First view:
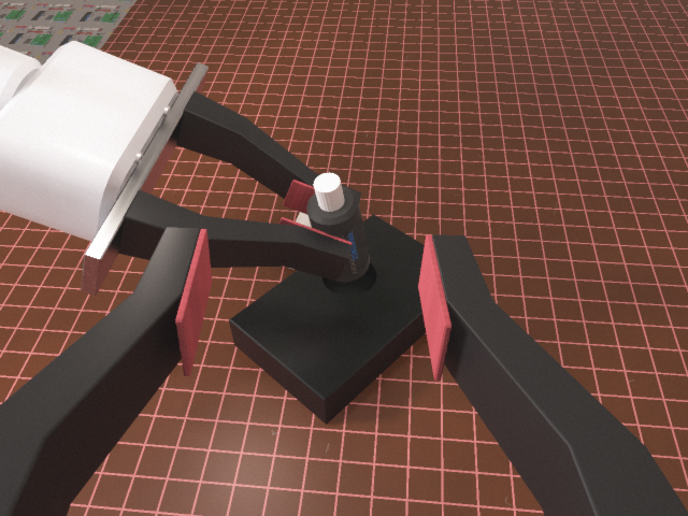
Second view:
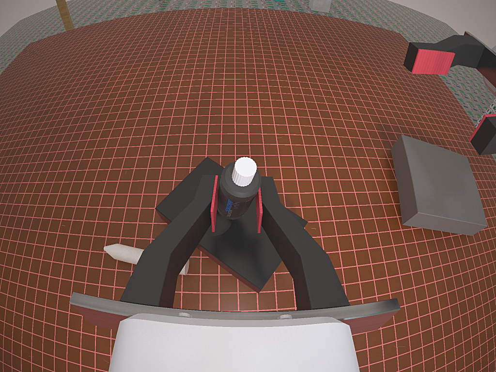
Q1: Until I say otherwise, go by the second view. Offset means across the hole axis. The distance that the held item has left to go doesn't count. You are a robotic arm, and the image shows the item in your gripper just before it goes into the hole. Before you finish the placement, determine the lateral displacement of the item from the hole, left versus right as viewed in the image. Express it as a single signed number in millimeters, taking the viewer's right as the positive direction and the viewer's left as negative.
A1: +15 mm
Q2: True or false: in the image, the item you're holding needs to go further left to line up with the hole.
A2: True
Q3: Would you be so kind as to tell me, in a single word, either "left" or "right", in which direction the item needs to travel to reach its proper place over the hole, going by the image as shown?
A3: left
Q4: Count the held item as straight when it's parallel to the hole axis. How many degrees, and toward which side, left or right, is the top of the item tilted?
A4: 7 degrees, right
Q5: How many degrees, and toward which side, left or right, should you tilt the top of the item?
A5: 7 degrees, left
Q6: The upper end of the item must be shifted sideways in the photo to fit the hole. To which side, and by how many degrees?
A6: Left, 7°
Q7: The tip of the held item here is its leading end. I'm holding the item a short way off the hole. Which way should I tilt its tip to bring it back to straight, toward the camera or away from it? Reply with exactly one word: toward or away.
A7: toward
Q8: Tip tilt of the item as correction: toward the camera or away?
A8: As correction, the tip should be tilted 8° toward the camera.
